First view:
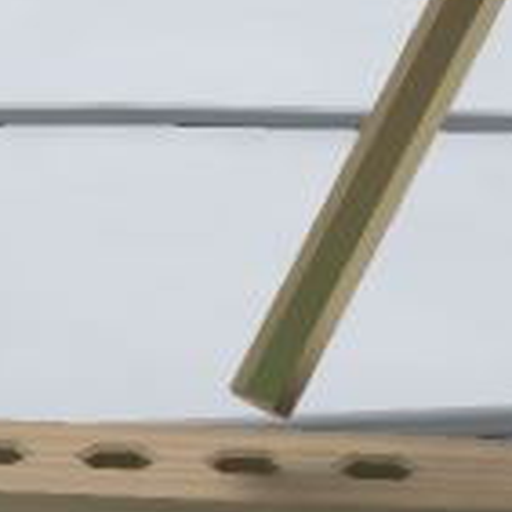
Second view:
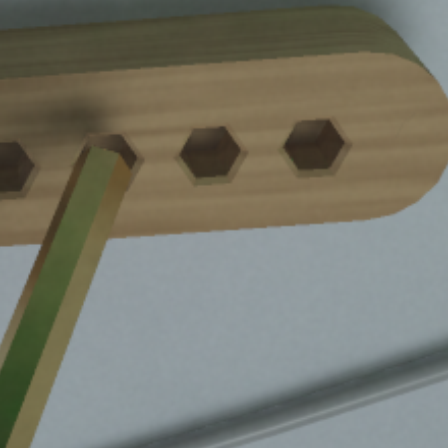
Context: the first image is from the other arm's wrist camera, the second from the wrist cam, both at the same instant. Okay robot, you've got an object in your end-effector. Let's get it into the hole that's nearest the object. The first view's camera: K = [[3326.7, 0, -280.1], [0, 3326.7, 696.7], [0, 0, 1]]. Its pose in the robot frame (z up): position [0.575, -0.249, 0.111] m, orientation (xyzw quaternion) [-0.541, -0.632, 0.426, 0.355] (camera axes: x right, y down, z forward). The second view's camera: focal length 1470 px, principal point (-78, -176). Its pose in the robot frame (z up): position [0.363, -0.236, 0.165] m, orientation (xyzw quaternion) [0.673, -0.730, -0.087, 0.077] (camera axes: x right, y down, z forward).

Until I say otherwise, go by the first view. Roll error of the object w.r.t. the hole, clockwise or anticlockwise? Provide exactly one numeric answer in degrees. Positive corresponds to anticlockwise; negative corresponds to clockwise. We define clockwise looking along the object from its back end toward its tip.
-7
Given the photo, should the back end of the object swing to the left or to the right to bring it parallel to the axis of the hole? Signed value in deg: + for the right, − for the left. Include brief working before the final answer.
Tip at (258, 405)
30 mm back along its center line: (415, 99)
If it were straight, that would be at (275, 67)
The difference has a component of 145.0 px to the right
At about 11.79 px/mm, that's 145.0 / 11.79 = 12.3 mm
Its back end leans asin(12.3 / 30) = 24° that way, so its tip points to the left
Final answer: -24
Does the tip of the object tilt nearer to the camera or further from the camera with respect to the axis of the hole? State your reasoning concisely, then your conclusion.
If it were straight, the object would be seen about 72° from end-on
It's seen about 95° from end-on
Its back end leans 95 - 72 = 23° further from the camera, so its tip points nearer to the camera
Final answer: nearer
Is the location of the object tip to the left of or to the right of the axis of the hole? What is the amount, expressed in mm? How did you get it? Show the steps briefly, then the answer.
Tip at (258, 405), hole at (246, 461)
Gap along the axis ≈ 6.2 mm
Pushed straight in, it lands at (254, 472)
Its miss has a component of 8.5 px to the right
Scale that way ≈ 11.34 px/mm
Offset = 8.5 / 11.34 = 0.7 mm
Final answer: 0.7 mm right
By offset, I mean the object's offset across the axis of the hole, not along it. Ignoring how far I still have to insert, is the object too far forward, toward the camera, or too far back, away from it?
It's too far forward.
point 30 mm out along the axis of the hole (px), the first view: (263, 130)
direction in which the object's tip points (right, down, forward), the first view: [-0.45, 0.89, 0.05]
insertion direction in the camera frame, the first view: [0.01, 0.92, 0.39]
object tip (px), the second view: (105, 163)
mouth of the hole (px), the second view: (107, 162)
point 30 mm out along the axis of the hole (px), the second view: (146, 312)
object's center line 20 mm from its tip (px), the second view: (45, 317)
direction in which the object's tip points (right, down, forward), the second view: [0.38, -0.58, 0.72]
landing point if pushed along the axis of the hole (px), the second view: (99, 137)
